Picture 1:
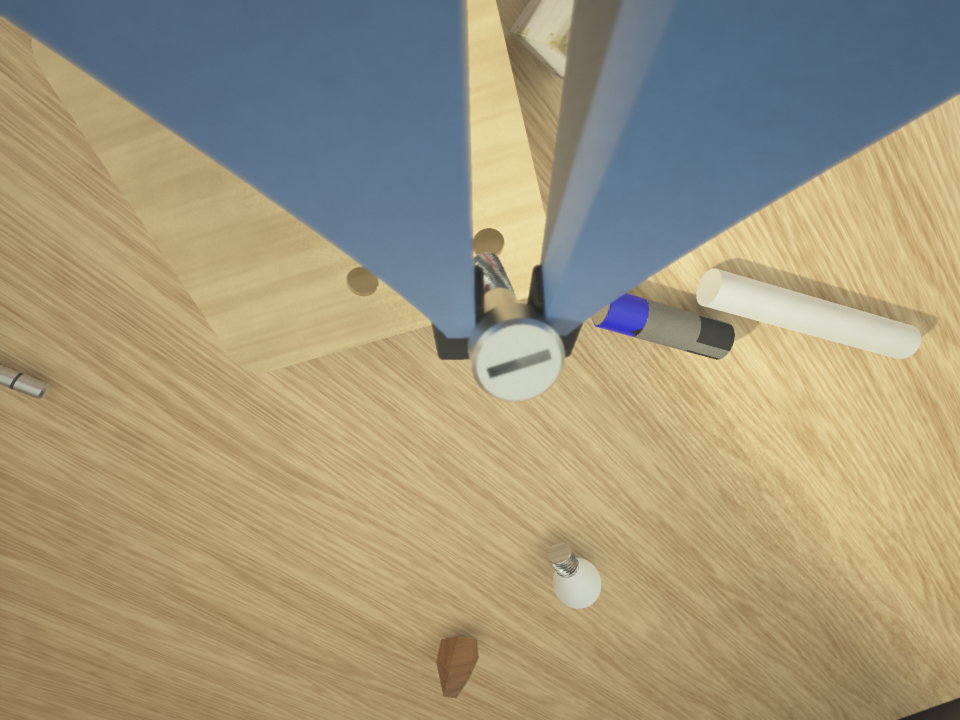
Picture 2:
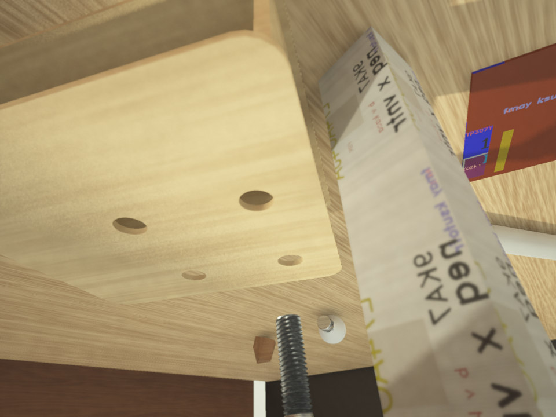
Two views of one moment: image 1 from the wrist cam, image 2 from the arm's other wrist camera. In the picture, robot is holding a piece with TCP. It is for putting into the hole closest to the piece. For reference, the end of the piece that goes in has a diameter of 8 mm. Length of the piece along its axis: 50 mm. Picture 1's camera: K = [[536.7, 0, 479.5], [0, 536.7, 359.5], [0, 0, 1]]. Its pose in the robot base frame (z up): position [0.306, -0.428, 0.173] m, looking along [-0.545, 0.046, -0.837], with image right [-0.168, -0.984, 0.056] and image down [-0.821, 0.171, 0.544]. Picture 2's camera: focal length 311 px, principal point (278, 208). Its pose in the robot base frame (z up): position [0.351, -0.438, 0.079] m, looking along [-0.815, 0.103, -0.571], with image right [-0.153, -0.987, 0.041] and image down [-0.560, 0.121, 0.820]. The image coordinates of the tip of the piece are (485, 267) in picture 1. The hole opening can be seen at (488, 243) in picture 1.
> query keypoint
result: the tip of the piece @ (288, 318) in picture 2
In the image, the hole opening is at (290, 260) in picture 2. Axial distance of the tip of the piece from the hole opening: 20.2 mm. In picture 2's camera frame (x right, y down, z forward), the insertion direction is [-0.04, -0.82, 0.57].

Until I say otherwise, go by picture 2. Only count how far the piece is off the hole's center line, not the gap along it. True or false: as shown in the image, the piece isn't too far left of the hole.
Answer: False
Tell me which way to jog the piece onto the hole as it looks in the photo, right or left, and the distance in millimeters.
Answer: Right, 2.0 millimeters
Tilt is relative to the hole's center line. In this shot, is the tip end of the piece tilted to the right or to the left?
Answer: It's tilted to the left.
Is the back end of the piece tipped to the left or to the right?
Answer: right
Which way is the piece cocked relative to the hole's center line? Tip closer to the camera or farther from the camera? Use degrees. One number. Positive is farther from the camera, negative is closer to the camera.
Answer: 5
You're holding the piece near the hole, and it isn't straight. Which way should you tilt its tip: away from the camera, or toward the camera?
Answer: toward
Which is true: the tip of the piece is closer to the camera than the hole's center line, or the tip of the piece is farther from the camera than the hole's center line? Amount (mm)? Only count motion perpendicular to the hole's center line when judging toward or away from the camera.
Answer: 2.0 mm closer
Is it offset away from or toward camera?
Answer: Toward
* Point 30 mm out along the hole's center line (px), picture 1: (497, 291)
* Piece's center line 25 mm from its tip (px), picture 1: (498, 305)
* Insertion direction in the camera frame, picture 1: [-0.06, -0.54, 0.84]
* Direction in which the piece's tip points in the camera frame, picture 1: [-0.10, -0.46, 0.88]
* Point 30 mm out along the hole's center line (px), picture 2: (296, 353)
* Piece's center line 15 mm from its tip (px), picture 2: (293, 371)
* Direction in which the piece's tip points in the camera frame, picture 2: [-0.08, -0.76, 0.65]
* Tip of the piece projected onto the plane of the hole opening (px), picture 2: (284, 258)
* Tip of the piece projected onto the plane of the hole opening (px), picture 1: (480, 237)
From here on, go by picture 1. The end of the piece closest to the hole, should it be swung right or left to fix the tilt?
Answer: It should be swung right.
